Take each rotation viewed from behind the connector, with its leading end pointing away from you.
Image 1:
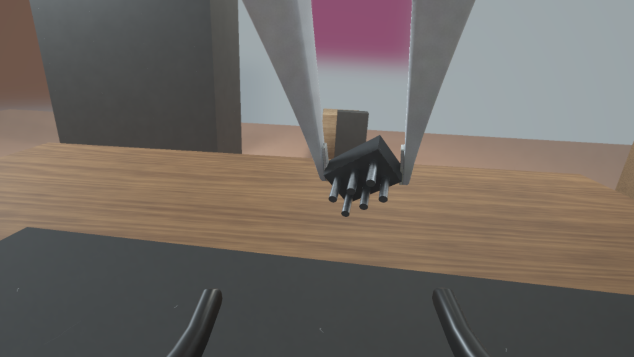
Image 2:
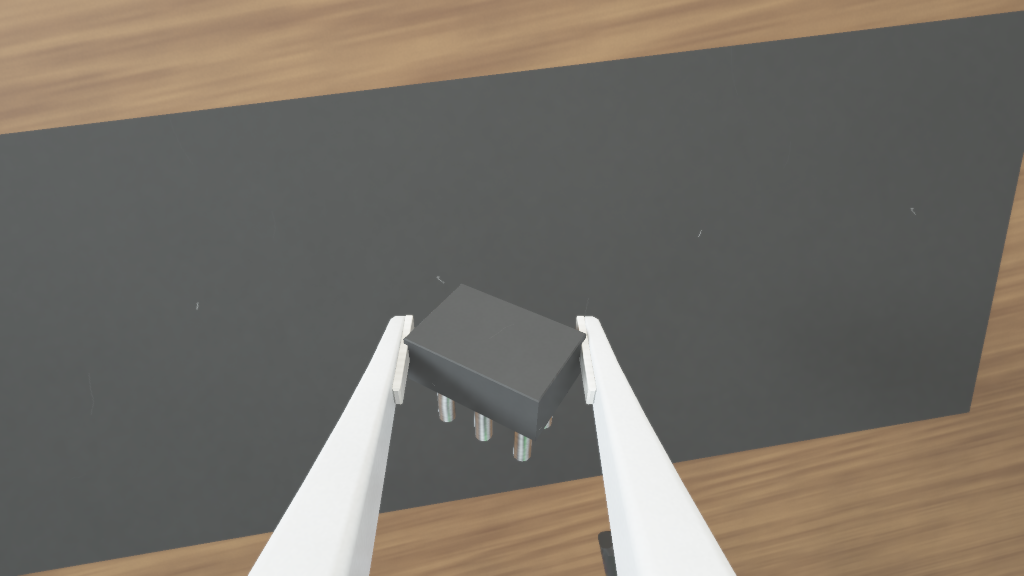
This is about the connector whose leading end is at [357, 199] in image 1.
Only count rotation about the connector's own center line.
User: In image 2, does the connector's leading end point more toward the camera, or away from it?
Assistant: away
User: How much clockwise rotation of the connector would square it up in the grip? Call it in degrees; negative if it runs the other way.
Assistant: -31
